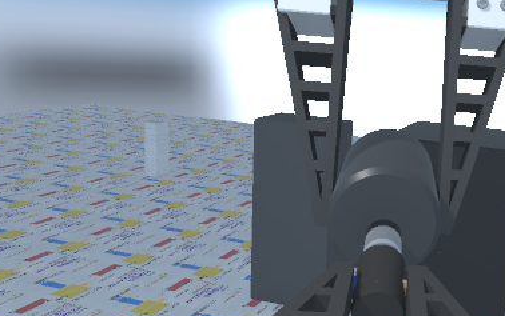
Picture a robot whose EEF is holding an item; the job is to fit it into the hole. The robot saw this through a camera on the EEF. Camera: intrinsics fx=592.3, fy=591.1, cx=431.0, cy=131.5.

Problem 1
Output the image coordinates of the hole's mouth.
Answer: (383, 236)
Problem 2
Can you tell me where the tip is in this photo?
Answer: (383, 239)
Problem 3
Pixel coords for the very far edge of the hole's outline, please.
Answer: (382, 254)
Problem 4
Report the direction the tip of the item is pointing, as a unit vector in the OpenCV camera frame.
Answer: [-0.05, -0.21, 0.98]
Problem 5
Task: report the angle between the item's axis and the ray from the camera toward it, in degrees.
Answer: 23°
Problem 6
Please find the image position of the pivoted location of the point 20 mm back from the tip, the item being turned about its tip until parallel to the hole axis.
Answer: (381, 268)
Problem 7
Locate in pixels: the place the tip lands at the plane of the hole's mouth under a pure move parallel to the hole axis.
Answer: (383, 236)
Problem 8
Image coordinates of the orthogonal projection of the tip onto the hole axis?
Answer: (383, 239)
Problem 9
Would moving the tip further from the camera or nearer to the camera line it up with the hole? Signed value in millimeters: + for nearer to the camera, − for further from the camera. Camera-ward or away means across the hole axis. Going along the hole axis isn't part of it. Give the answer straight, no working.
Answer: 0.0
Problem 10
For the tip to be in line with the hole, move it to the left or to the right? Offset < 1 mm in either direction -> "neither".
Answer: neither
